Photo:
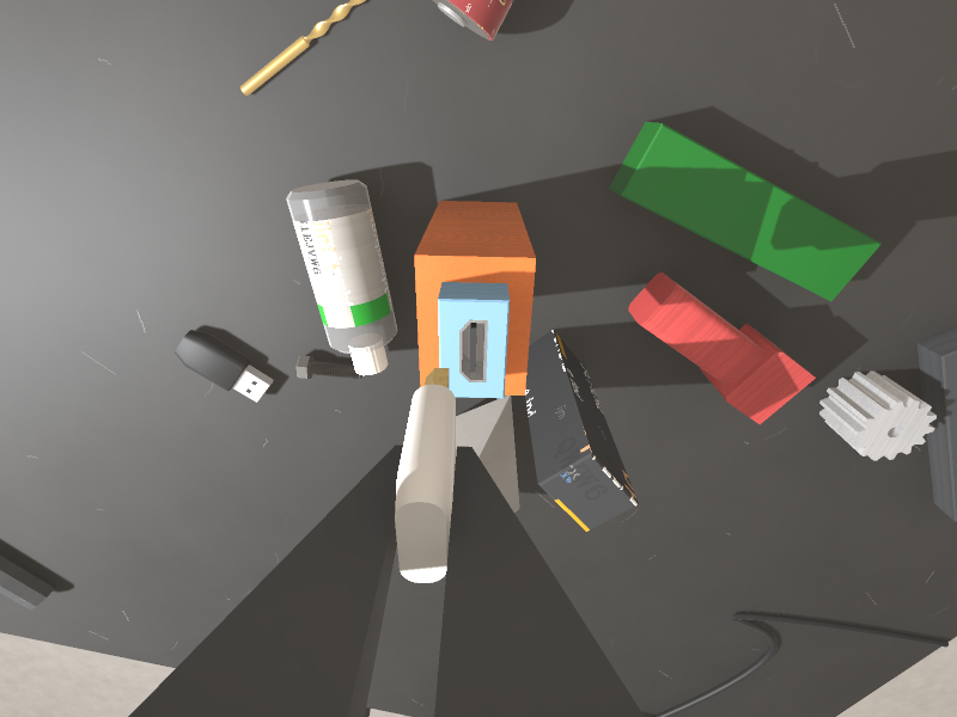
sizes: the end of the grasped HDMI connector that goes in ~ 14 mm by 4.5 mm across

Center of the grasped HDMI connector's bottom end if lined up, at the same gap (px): (471, 386)
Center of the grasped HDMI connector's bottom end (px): (437, 398)
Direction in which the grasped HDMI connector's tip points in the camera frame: [-0.02, -0.48, 0.88]
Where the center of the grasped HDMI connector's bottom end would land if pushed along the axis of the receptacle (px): (443, 362)
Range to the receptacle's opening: 10.4 cm
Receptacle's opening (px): (473, 352)

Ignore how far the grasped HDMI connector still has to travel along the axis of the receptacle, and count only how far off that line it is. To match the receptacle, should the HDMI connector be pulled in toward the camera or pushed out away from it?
Pulled in

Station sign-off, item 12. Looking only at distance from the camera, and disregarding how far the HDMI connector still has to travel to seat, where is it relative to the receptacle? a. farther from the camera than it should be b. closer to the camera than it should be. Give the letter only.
a

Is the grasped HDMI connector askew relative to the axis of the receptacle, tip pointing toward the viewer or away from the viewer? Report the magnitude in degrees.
0°

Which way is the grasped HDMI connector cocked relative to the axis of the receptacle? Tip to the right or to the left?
Left

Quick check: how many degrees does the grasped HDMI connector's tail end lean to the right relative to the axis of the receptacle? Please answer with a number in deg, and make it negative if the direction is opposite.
2
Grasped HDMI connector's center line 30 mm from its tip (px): (425, 513)
